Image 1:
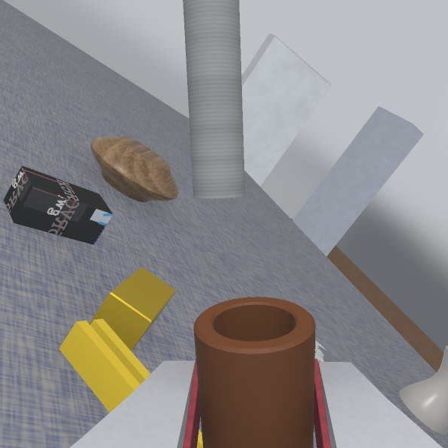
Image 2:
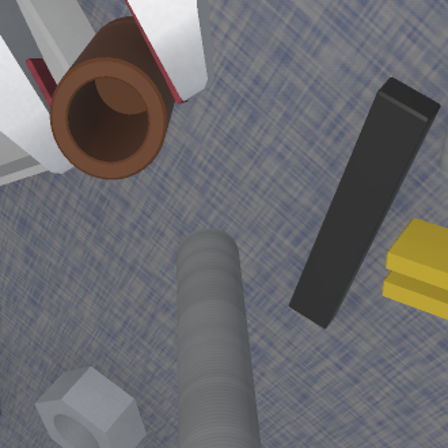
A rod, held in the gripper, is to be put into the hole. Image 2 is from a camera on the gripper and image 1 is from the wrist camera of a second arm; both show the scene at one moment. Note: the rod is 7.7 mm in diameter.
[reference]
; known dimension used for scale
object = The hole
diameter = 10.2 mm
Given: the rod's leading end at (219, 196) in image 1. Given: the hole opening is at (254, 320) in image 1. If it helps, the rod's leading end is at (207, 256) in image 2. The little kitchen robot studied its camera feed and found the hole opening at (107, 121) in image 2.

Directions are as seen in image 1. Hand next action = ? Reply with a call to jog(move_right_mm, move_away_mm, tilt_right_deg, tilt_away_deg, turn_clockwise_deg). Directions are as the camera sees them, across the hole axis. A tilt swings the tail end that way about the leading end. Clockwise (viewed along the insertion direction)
jog(3.9, -18.0, 0, -8, 0)
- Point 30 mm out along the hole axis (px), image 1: (246, 53)
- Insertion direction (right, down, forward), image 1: [0.04, 0.94, 0.35]
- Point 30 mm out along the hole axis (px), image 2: (68, 201)
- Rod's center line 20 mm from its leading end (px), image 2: (213, 349)
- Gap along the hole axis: 12 mm
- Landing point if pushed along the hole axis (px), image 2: (211, 223)
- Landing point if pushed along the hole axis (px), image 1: (223, 269)

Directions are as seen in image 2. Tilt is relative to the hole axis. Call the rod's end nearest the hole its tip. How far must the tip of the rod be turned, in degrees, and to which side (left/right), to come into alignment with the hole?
5 degrees, right

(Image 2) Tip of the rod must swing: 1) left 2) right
2

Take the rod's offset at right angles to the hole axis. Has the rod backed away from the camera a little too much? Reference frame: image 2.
Yes

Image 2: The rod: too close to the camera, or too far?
Too far
